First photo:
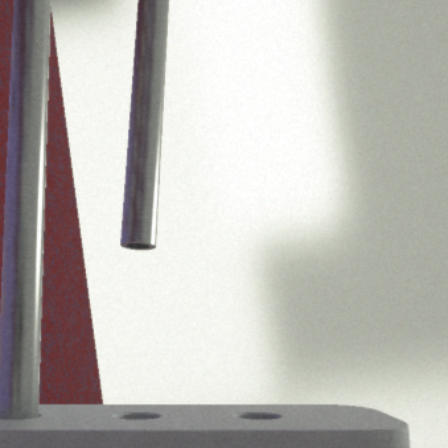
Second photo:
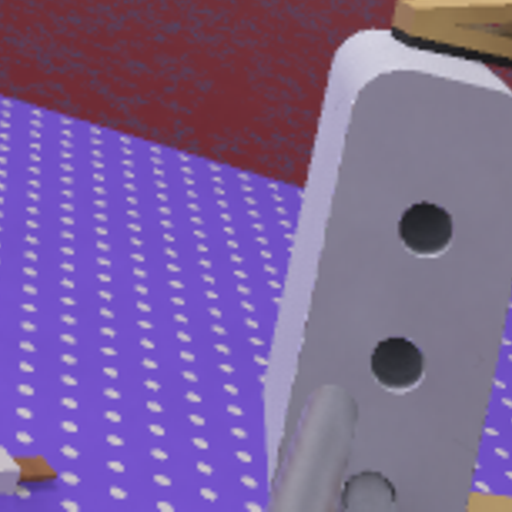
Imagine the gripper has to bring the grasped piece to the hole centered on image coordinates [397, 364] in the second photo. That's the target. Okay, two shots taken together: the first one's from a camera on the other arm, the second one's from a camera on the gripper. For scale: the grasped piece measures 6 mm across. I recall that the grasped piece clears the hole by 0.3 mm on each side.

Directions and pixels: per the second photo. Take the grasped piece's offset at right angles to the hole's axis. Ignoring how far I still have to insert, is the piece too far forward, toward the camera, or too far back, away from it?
It's too far forward.

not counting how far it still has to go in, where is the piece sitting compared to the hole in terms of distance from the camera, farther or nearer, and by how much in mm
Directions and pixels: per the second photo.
nearer, 4.3 mm

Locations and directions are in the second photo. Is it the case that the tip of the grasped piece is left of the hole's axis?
Yes

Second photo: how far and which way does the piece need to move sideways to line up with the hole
9.0 mm right

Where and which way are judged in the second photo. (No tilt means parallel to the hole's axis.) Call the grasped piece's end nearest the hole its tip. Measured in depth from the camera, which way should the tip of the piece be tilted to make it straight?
Toward the camera

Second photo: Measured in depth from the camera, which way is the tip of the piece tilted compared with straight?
Away from the camera

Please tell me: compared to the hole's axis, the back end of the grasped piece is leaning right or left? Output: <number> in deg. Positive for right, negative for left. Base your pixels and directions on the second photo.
-6

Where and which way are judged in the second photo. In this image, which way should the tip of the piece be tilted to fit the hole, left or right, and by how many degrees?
Left, 6 degrees
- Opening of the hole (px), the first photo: (137, 415)
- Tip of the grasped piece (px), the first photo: (138, 246)
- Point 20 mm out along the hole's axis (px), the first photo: (137, 276)
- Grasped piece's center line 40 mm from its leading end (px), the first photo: (151, 37)
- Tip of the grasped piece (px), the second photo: (331, 412)
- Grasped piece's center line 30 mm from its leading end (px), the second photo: (308, 488)
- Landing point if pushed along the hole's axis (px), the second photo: (320, 344)
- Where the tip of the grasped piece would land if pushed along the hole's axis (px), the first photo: (137, 406)
